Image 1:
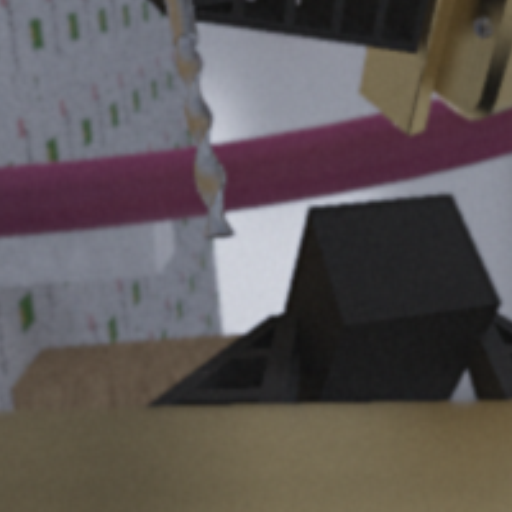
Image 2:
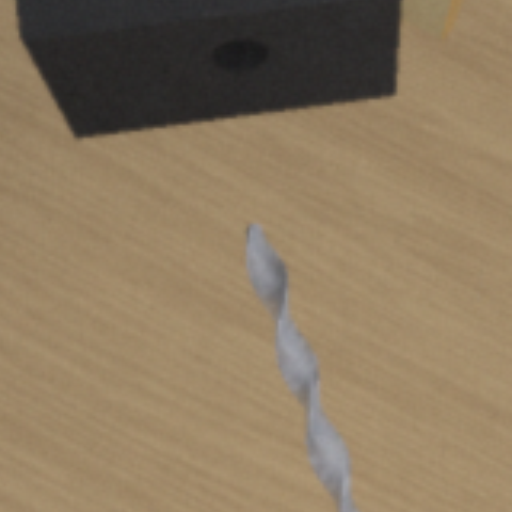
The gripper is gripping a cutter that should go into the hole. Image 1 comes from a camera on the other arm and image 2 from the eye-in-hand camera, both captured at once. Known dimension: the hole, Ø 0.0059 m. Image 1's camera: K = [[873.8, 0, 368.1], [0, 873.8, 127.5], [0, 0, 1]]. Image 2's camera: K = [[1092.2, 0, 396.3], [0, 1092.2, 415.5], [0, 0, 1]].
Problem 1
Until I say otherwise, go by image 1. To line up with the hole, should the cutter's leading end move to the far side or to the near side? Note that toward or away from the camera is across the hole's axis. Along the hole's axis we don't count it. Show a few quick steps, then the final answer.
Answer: Image 1: leading end at (221, 236), hole at (374, 269)
Image 2: leading end at (253, 231), hole at (240, 56)
Let g be the gap along the axis, d the offset away from image 1's camera, and s the offset to the right in image 1
s ≈ -20.2 mm
In image 1 it looks 12.2 mm out along the axis: 0.85 g - 0.53 d - 0.05 s = 12.2
In image 2 it looks -1.4 mm across the axis (right is positive): -0.96 d + 0.28 s = -1.4
Solving: g = 10.4 mm, d = -4.4 mm
So: far side
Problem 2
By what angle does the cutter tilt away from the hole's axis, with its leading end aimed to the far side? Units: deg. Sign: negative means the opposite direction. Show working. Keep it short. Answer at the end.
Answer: Leading end at (221, 236)
30 mm back along its center line: (192, 78)
If it were straight, that would be at (191, 98)
The difference has a component of 20.8 px to the near side
At about 4.35 px/mm, that's 20.8 / 4.35 = 4.8 mm
Its rear end leans asin(4.8 / 30) = 9° that way, so its leading end points to the far side
So: 9
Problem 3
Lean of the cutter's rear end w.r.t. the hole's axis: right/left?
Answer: right
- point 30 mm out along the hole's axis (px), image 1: (323, 126)
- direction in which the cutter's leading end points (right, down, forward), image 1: [0.25, 0.81, -0.53]
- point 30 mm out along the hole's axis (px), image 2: (281, 335)
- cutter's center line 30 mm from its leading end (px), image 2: (333, 468)
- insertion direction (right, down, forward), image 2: [-0.16, -0.96, 0.21]
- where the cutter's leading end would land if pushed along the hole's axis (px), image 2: (242, 149)
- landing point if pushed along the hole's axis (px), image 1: (233, 294)
